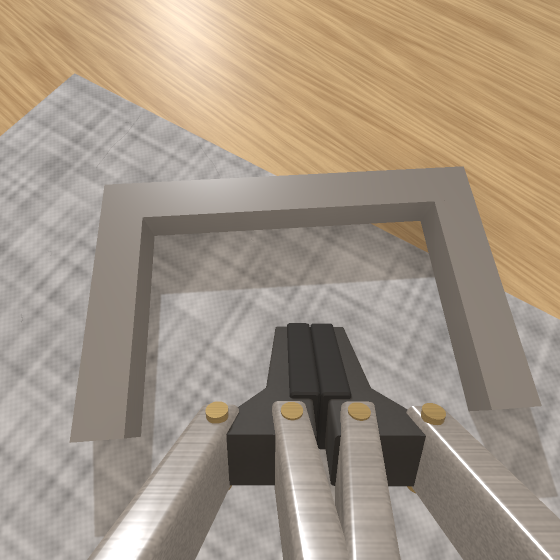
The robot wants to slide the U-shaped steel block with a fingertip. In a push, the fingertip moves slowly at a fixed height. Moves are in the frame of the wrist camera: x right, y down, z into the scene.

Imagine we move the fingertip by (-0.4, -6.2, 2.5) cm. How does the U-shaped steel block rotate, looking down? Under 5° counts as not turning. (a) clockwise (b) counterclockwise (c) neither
c

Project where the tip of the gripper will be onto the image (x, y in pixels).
(293, 170)

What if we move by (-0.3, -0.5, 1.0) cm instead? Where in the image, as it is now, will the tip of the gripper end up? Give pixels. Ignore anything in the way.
(297, 326)

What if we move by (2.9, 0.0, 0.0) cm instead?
(400, 347)

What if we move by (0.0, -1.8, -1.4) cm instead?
(312, 292)

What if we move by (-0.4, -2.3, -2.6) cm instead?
(302, 272)
